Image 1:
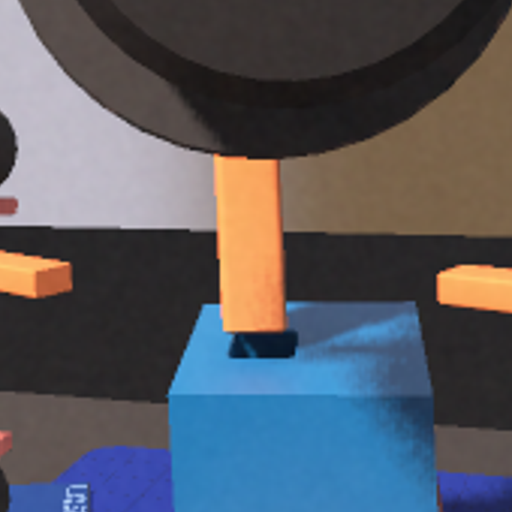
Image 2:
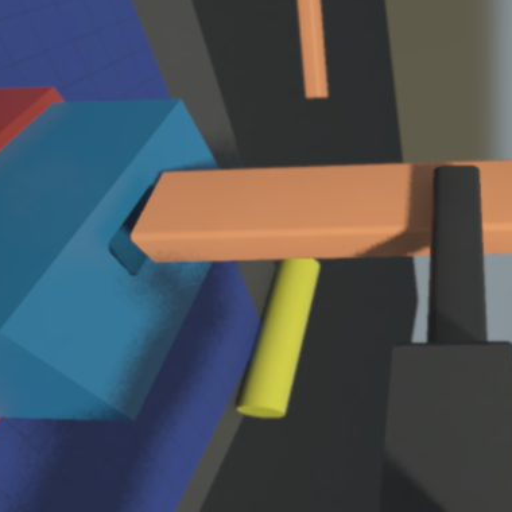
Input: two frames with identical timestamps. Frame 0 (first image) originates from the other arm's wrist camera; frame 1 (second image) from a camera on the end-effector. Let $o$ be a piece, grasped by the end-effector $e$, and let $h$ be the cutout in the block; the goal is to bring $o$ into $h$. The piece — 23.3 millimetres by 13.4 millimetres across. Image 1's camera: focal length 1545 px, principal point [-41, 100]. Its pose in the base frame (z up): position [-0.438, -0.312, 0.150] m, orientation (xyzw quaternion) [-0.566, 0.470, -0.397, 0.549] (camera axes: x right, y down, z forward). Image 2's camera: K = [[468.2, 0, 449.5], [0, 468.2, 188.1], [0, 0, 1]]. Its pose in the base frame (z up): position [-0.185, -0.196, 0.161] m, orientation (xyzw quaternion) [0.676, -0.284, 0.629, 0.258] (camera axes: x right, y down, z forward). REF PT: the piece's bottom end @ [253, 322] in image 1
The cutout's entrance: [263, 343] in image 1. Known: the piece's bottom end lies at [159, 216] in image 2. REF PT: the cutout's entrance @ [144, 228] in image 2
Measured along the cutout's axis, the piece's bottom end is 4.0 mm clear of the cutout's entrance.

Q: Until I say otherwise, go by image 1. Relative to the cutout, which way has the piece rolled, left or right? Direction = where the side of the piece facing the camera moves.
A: right
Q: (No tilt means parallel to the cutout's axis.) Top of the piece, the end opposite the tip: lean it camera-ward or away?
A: Camera-ward
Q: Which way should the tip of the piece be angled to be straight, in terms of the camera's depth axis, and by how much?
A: Away from the camera, 2°
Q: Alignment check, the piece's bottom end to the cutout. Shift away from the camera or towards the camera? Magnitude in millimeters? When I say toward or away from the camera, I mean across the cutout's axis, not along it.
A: towards, 3.0 mm
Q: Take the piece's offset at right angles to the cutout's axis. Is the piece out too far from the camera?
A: Yes
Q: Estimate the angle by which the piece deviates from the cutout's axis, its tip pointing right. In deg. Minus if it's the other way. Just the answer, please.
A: 0
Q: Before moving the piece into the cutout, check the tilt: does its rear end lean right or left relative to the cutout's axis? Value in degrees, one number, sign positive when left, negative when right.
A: 0
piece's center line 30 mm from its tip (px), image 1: [247, 185]
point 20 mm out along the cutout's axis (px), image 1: [259, 252]
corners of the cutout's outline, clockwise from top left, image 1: [235, 330], [297, 330], [293, 357], [227, 357]
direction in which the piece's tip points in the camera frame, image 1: [0.06, 1.00, 0.05]
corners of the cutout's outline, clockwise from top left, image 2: [153, 182], [175, 213], [135, 278], [106, 247]
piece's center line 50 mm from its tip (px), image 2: [335, 210]
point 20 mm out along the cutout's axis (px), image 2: [213, 228]
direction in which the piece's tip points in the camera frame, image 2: [-1.00, 0.03, 0.05]
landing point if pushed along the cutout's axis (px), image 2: [145, 216]
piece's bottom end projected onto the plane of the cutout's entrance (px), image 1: [254, 340]
